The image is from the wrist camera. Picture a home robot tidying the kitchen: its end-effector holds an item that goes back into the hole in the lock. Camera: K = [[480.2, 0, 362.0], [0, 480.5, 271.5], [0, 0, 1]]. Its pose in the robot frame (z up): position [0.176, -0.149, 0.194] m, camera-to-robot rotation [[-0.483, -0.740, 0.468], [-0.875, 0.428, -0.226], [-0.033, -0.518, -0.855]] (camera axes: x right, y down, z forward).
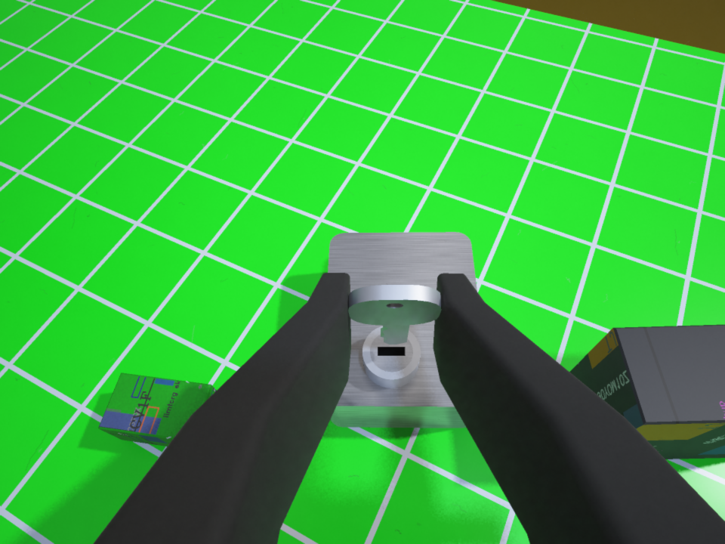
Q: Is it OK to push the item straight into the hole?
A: Not yet. Swing the item's top 10° away from the viewer, pivoting on its lower end. Then push it straight in.

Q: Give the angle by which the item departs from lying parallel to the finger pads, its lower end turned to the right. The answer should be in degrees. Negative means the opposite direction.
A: 2

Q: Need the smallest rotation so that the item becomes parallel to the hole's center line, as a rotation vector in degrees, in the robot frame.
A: [6, 8, 0]

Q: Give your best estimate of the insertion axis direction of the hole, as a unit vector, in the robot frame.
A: [0.00, 0.00, -1.00]
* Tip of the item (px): [392, 340]
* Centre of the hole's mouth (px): [391, 351]
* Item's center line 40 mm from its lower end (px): [394, 303]
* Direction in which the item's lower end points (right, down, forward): [0.05, 0.36, 0.93]
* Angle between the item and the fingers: 44°
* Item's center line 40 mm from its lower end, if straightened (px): [396, 277]
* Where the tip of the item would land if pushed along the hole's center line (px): [392, 351]
